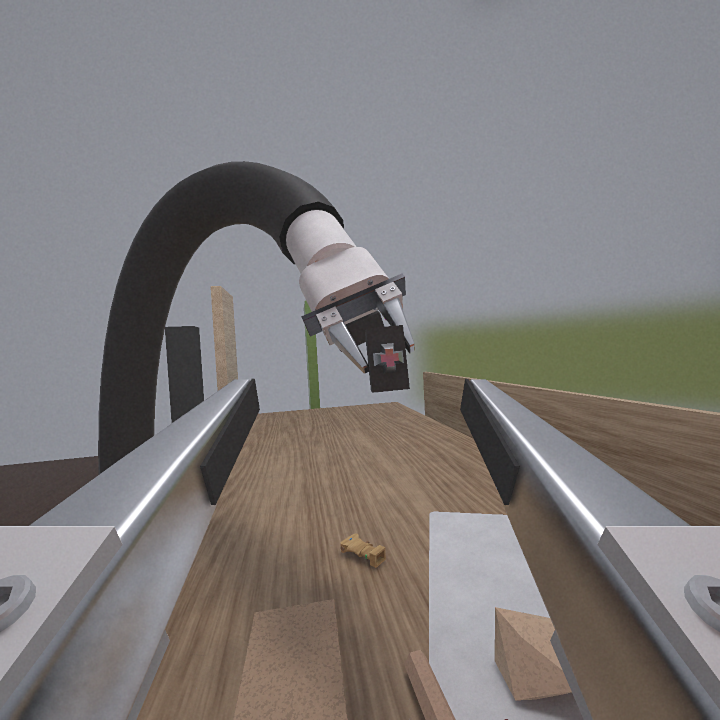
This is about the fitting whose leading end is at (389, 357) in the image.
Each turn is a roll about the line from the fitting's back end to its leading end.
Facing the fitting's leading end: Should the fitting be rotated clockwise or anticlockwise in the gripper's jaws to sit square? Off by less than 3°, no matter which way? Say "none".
anticlockwise
